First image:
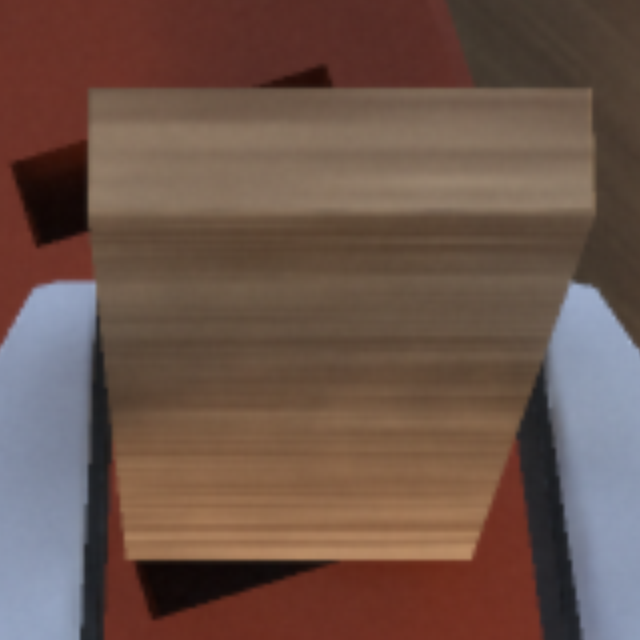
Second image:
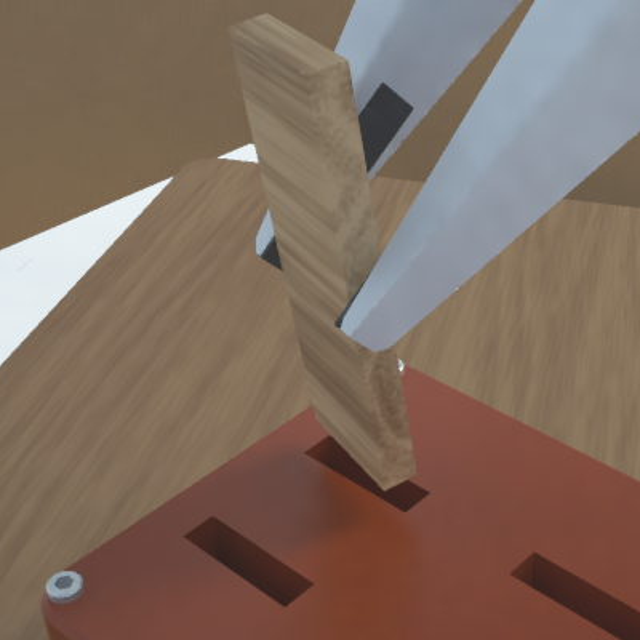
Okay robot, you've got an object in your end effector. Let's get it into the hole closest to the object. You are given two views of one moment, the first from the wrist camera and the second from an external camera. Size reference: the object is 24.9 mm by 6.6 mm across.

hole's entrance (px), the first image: (299, 525)
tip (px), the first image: (298, 515)
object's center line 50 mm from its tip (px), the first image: (322, 310)
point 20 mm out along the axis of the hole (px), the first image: (297, 490)
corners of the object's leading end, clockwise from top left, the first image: (126, 471), (468, 471), (470, 559), (126, 559)
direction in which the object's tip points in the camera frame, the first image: [0.00, 0.27, 0.96]
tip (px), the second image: (364, 446)
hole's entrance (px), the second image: (365, 472)
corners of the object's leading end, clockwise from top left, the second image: (316, 419), (346, 405), (417, 475), (384, 492)
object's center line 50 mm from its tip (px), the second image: (317, 205)
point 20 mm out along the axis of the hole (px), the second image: (362, 384)
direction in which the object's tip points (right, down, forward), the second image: [0.15, 0.78, 0.61]
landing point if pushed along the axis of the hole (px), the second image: (365, 472)
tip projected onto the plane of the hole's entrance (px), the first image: (298, 525)
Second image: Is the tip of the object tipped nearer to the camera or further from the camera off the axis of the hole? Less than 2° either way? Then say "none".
none
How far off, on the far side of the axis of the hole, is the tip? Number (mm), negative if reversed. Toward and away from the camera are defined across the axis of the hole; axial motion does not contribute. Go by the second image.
0.0
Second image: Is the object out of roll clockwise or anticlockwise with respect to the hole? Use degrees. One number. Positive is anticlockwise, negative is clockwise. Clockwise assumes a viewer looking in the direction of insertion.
-17
